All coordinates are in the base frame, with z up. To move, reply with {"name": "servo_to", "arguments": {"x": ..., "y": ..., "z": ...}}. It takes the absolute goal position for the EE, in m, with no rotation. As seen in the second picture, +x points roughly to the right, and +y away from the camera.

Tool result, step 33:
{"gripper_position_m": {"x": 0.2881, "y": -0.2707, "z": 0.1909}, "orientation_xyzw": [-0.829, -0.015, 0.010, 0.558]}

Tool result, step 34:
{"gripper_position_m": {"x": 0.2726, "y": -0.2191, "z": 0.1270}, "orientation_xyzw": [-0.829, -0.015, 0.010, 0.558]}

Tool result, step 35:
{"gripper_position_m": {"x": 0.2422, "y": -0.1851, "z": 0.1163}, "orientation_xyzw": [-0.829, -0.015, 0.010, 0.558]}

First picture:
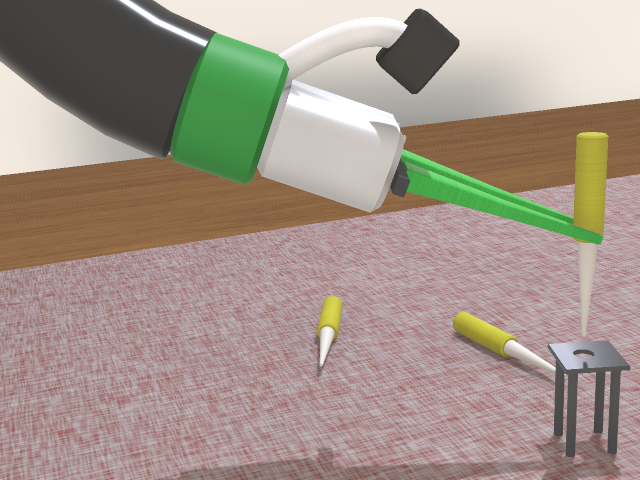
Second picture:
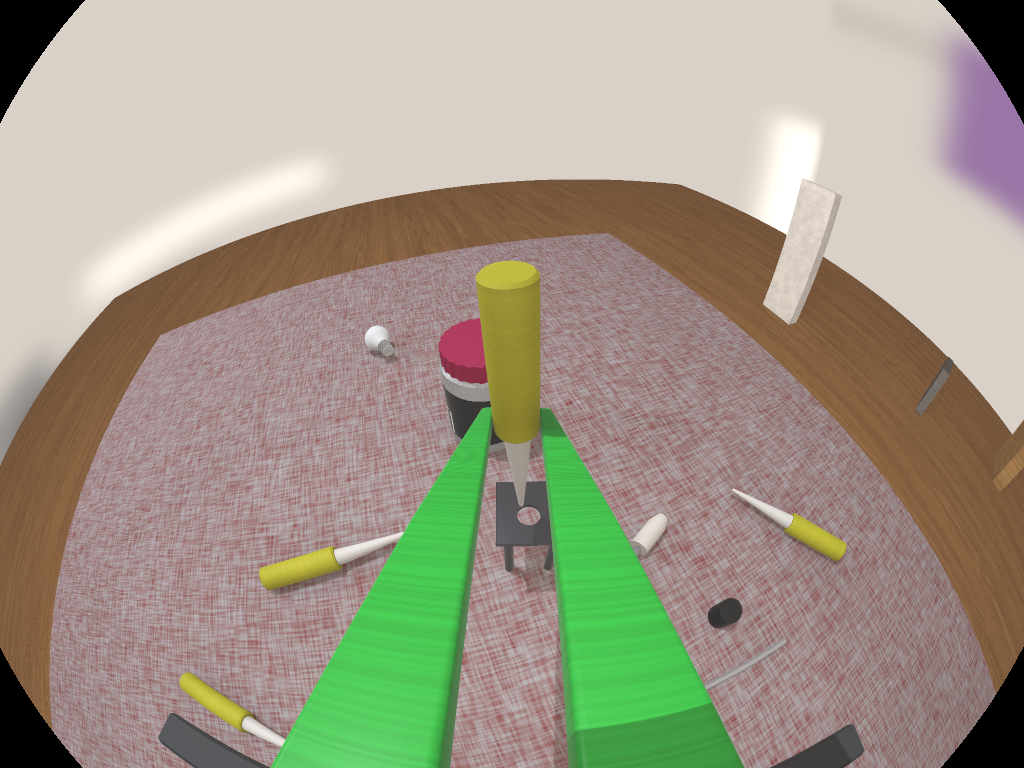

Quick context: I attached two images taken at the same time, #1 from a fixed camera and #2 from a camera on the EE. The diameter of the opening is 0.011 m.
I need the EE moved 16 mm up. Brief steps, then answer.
Now at {"x": 0.2422, "y": -0.1851, "z": 0.1163}
Move by {"x": 0.0000, "y": 0.0000, "z": 0.0160}
x: 0.2422 + 0.0000 = 0.2422
y: -0.1851 + 0.0000 = -0.1851
z: 0.1163 + 0.0160 = 0.1323
Answer: {"name": "servo_to", "arguments": {"x": 0.2422, "y": -0.1851, "z": 0.1323}}
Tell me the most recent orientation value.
[-0.829, -0.015, 0.010, 0.558]
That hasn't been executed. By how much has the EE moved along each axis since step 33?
{"x": -0.0459, "y": 0.0856, "z": -0.0746}
